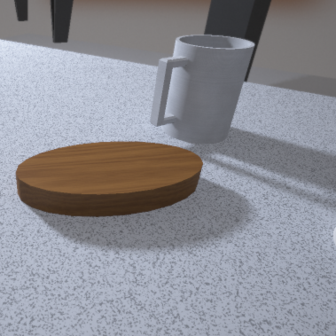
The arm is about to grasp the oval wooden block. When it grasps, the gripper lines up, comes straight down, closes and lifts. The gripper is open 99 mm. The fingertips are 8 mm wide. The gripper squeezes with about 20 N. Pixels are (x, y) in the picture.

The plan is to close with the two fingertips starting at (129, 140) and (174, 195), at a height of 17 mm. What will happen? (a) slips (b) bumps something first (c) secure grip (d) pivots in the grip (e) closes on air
c
